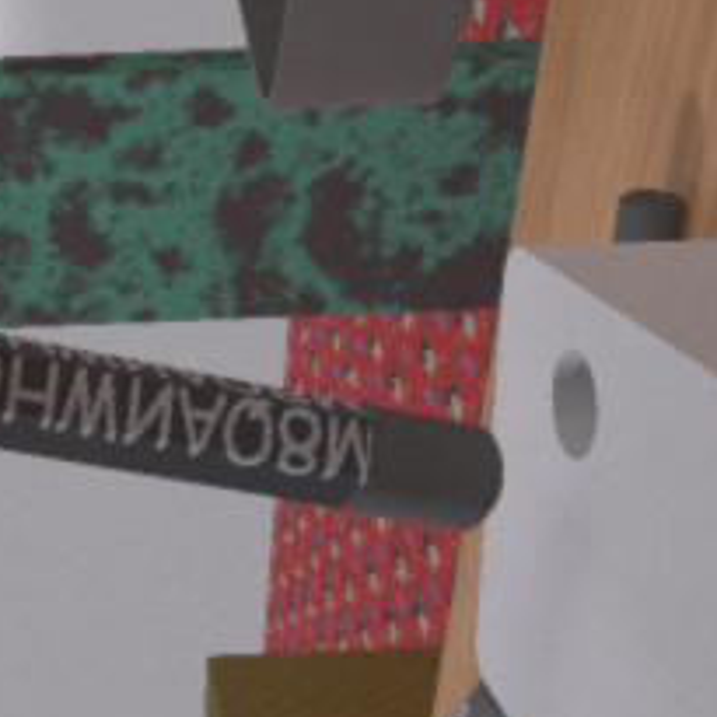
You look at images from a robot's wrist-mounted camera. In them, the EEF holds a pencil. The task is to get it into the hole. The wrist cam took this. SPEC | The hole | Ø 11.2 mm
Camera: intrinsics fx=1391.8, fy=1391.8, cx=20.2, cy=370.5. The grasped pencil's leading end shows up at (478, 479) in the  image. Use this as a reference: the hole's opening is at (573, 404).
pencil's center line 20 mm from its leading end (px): (292, 445)
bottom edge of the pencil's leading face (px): (473, 522)
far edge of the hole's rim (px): (552, 406)
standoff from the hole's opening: 10.9 mm
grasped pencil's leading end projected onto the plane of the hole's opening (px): (588, 475)
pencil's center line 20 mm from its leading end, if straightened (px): (274, 487)
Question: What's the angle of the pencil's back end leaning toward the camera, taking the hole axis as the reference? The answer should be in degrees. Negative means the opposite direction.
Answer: 14.2
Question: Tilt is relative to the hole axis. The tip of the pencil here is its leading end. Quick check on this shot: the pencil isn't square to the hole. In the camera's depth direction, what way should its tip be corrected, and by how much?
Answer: Toward the camera, 14.2°
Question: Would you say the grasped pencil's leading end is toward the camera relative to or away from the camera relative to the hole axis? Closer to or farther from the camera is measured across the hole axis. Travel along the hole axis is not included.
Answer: toward
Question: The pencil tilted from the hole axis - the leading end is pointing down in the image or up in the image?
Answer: down
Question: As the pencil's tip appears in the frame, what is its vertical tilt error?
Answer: Tip tilted down
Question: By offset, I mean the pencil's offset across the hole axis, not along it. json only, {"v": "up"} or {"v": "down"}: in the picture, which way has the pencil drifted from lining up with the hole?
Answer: {"v": "down"}
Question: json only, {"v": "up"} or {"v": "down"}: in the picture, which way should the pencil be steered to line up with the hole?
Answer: {"v": "up"}
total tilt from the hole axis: 18.4 degrees
